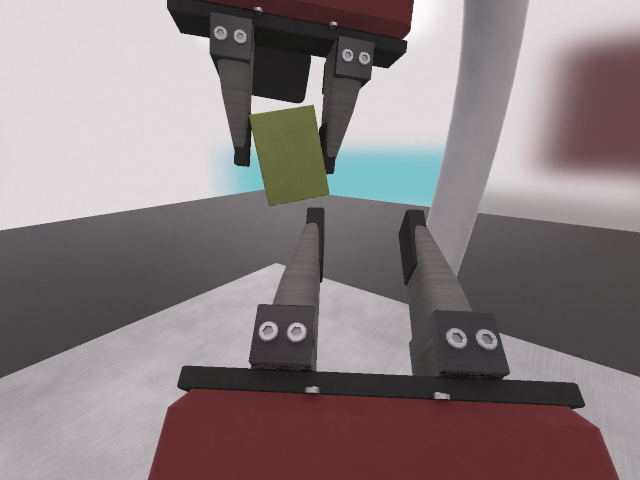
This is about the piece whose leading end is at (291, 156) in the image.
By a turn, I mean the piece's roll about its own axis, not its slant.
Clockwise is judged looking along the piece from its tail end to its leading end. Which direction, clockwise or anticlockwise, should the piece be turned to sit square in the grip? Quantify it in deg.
Anticlockwise, 16°
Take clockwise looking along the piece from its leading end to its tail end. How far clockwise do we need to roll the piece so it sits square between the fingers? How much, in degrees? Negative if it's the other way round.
16
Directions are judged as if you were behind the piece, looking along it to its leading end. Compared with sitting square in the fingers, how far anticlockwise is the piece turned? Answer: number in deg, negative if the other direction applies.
-16
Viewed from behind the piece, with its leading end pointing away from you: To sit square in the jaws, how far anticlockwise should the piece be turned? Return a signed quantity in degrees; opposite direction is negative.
16
